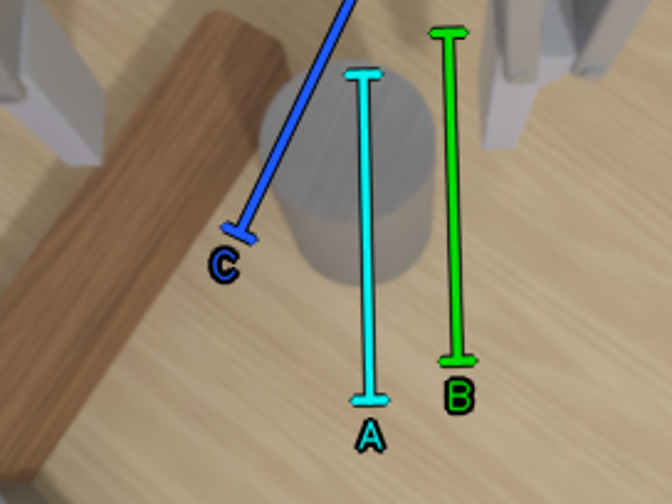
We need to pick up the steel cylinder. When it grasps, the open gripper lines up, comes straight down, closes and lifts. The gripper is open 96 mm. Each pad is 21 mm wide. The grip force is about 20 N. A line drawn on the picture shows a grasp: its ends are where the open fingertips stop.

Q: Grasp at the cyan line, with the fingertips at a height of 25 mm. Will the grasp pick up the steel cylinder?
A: Yes.
